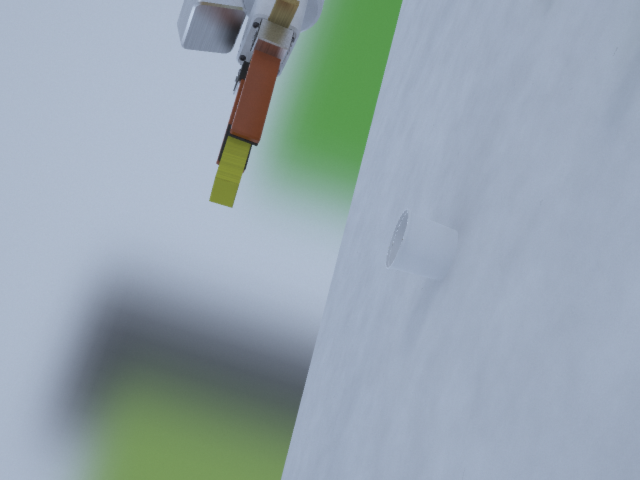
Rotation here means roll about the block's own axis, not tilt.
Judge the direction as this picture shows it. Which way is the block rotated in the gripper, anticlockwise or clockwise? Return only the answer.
anticlockwise
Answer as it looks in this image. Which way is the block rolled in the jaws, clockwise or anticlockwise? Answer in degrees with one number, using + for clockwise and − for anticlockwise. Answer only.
-6
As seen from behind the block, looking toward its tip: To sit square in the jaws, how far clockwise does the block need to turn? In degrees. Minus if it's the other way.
-6
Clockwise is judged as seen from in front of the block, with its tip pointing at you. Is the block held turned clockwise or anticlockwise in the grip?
anticlockwise
